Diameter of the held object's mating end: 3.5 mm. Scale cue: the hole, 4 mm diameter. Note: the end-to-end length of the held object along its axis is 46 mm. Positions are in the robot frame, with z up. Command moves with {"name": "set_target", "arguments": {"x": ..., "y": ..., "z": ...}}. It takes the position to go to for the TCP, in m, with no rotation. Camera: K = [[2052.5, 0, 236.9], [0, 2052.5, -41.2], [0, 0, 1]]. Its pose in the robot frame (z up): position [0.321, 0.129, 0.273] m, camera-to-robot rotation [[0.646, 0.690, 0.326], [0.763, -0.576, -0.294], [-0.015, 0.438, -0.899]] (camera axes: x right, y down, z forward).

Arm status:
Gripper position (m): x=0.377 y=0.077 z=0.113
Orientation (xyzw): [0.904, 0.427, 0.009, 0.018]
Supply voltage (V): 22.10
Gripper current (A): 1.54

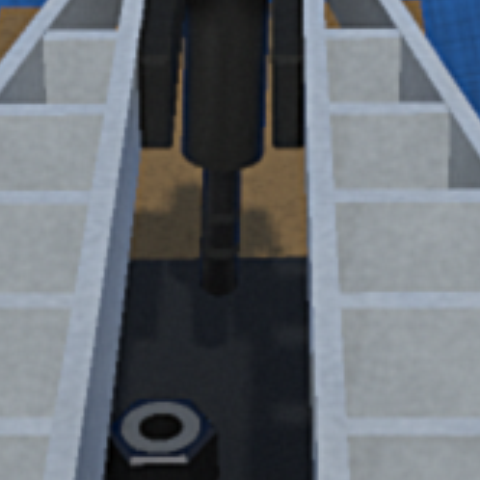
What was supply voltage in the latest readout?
22.10 V

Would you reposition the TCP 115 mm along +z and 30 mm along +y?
{"name": "set_target", "arguments": {"x": 0.377, "y": 0.107, "z": 0.228}}
